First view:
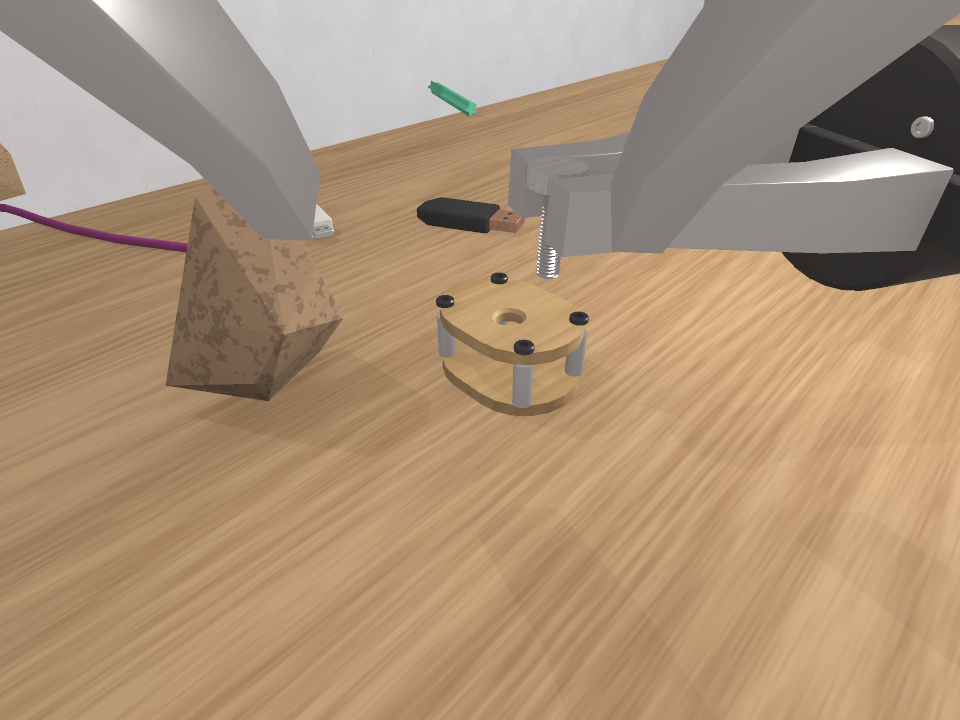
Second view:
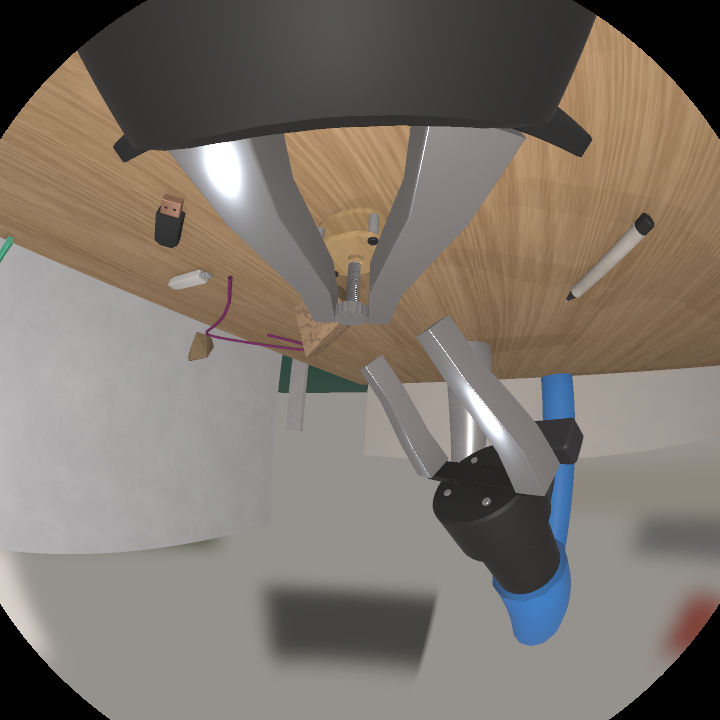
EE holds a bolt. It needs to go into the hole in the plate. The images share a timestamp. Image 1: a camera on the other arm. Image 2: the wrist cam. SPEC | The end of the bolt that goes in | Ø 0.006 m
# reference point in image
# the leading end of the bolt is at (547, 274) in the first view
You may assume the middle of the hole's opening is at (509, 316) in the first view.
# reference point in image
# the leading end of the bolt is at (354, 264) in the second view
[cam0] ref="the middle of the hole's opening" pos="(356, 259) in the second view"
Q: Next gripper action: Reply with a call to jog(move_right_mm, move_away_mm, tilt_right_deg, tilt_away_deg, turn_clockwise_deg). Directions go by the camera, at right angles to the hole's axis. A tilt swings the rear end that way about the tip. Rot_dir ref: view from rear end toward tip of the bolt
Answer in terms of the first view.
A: jog(-9.4, -4.0, -2, 0, 0)
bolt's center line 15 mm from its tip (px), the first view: (553, 219)
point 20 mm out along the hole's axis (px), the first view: (511, 246)
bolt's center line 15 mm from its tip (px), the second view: (352, 291)
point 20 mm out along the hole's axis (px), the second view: (353, 292)
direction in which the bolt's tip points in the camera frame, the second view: [0.04, -0.97, 0.25]
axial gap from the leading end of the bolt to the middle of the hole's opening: 10.7 mm
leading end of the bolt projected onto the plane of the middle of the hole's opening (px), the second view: (356, 247)
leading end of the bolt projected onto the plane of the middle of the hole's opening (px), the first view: (545, 310)
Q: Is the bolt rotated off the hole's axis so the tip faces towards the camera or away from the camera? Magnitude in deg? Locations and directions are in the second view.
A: 2° away
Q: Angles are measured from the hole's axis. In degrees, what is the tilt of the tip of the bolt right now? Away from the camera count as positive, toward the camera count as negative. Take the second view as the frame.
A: +2°
